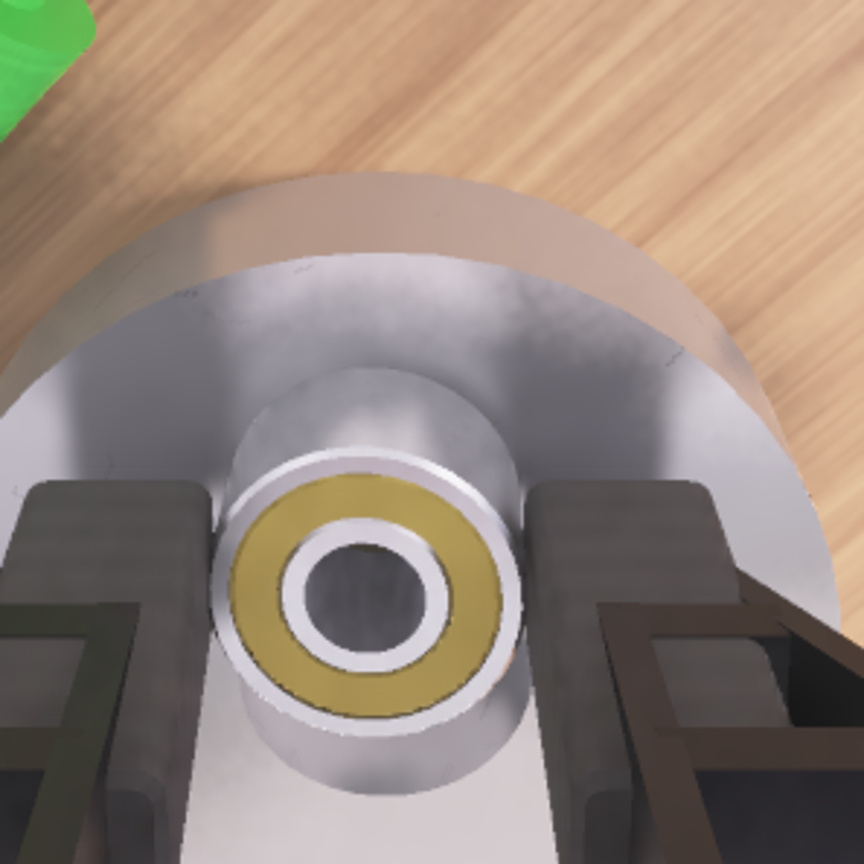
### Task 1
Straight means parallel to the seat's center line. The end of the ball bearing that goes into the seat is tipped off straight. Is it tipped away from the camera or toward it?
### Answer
away

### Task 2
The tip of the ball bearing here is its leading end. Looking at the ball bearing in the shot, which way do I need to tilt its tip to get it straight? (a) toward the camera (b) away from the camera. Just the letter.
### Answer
a

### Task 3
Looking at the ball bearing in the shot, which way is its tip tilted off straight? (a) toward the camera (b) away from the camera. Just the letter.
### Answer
b

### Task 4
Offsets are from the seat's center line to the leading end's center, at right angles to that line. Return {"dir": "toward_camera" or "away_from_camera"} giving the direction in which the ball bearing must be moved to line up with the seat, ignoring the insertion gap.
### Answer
{"dir": "away_from_camera"}

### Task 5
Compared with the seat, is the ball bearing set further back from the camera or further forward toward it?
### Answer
Further forward

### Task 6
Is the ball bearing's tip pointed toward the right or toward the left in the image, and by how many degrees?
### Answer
Toward the right, 4°
